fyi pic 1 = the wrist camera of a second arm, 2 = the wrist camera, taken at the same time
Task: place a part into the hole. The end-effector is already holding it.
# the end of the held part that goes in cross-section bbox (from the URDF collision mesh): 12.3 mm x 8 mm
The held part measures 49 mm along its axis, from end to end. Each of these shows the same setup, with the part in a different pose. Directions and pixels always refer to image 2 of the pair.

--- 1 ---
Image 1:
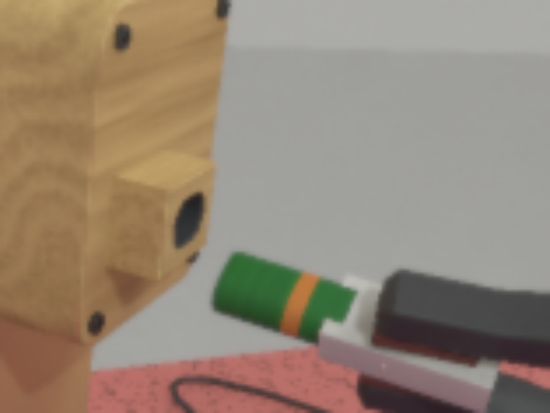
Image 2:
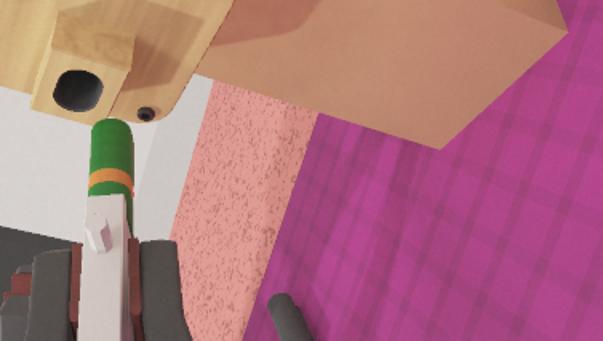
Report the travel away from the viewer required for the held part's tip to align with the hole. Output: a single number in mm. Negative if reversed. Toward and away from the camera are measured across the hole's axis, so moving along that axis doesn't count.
-2.6
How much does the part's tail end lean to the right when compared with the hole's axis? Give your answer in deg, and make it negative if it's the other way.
+4
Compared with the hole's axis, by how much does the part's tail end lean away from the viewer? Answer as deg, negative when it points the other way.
-2

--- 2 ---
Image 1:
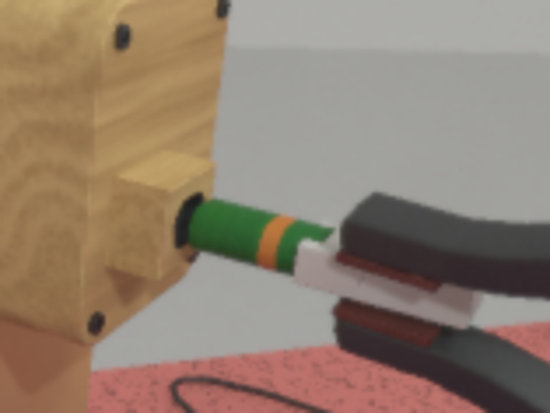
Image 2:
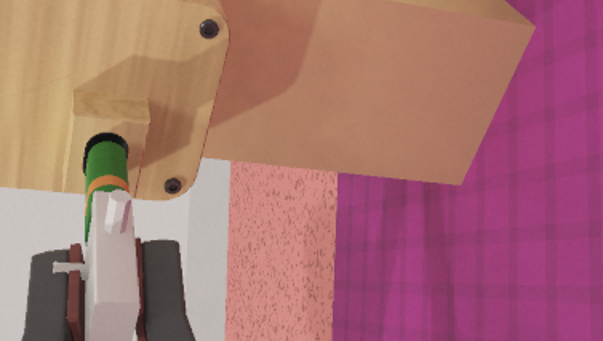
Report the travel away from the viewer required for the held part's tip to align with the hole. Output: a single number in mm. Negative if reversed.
+0.1
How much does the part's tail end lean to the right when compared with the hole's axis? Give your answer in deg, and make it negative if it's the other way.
0
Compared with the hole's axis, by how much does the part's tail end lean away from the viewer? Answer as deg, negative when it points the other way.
0

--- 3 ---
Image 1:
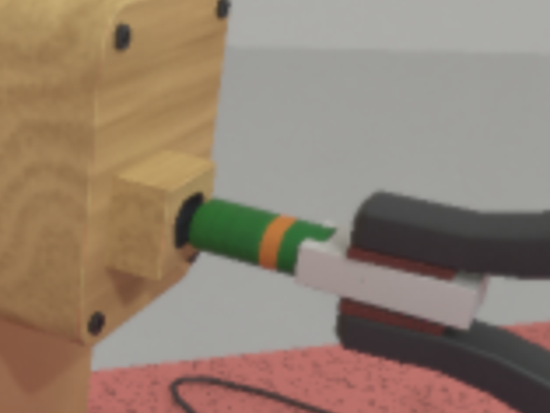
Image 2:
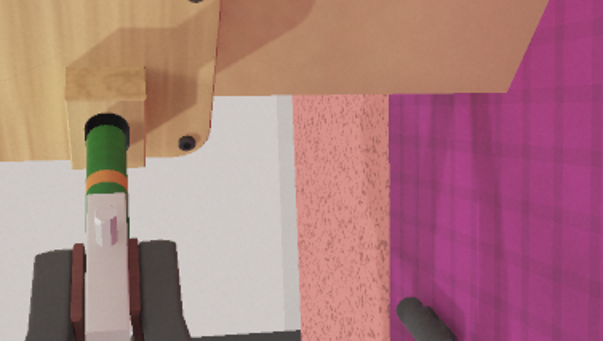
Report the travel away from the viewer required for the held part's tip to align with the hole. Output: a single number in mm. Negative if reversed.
-0.1
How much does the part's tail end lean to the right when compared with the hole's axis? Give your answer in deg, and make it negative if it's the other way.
0
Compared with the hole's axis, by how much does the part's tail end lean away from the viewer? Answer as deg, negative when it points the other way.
0
